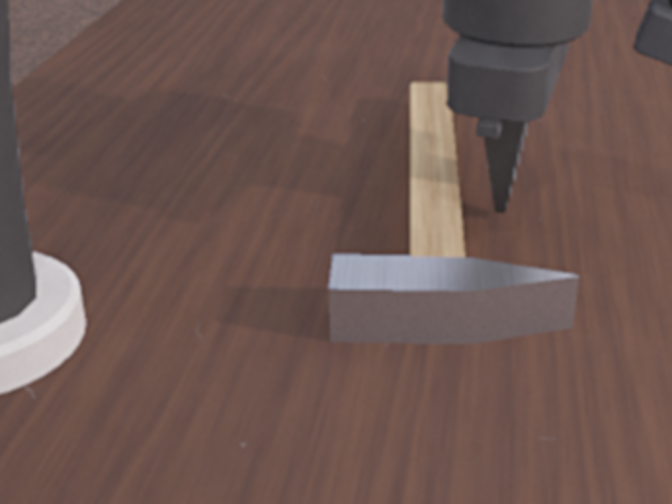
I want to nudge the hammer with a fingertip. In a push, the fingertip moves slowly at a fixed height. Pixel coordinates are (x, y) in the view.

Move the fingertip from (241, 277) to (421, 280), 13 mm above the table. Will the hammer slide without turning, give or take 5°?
Yes
